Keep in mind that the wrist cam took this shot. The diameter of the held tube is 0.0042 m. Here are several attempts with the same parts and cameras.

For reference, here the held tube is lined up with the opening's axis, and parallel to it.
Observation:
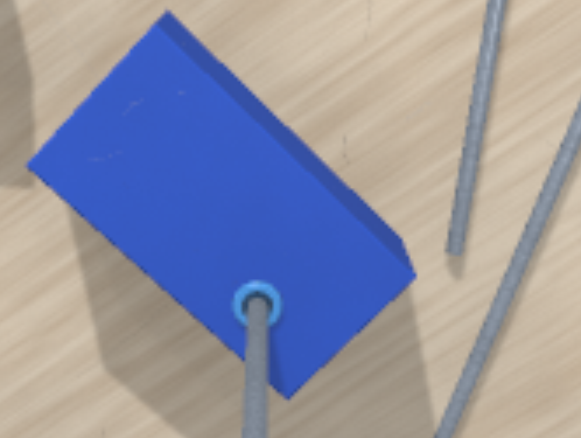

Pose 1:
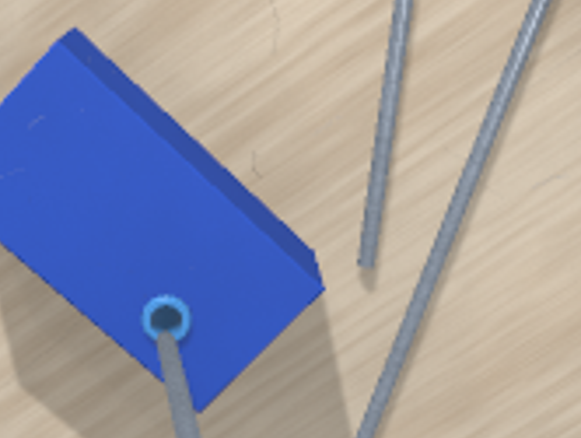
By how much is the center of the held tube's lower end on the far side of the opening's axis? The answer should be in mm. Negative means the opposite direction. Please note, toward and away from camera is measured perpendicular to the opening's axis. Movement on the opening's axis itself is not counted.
3.9

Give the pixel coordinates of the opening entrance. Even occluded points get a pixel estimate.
(166, 320)

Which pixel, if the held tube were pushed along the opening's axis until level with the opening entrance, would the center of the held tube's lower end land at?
(166, 338)

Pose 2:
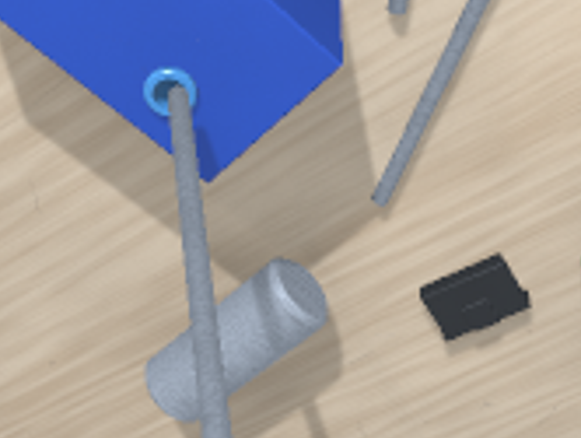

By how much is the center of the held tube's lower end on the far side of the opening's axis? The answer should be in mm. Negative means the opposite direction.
-3.6

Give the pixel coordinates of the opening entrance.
(170, 94)

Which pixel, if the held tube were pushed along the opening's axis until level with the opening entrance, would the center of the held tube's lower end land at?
(180, 80)

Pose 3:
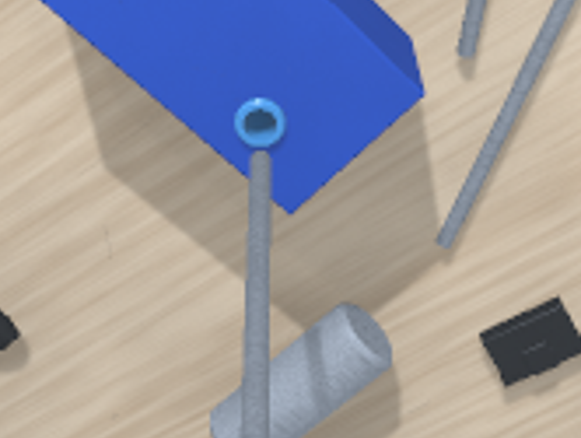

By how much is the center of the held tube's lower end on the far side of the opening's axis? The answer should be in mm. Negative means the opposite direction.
2.4

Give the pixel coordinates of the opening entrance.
(260, 124)

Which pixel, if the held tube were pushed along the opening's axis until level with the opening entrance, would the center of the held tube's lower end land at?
(261, 135)

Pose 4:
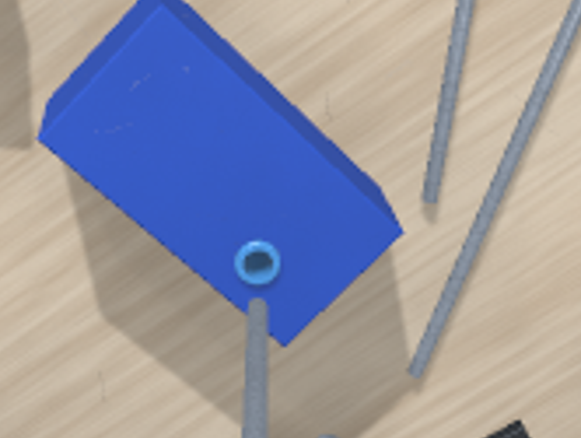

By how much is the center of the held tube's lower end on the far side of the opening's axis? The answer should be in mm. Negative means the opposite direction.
0.3

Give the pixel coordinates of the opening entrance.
(258, 264)

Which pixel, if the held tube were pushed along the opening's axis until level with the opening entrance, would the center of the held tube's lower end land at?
(249, 267)

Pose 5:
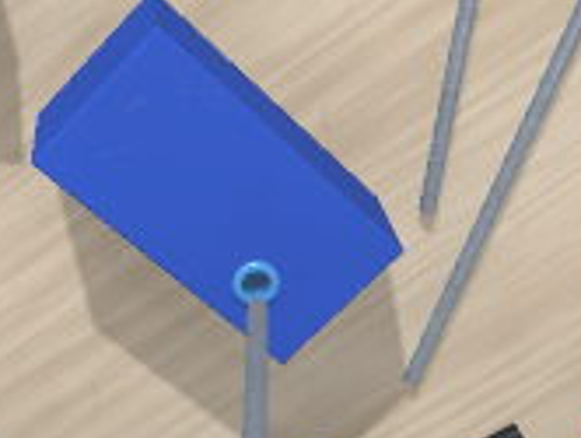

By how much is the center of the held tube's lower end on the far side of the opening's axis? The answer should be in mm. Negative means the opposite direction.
-3.0

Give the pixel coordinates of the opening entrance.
(256, 284)

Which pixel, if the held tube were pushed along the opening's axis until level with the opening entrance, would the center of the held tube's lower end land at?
(249, 274)
